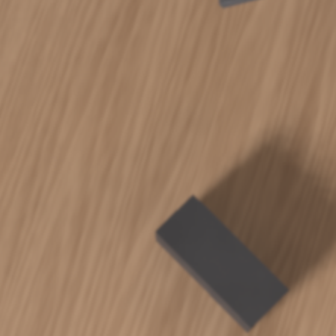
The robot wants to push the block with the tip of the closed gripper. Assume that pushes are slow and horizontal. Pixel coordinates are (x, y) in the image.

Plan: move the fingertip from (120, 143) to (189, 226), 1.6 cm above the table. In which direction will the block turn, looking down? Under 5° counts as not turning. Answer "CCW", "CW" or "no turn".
no turn
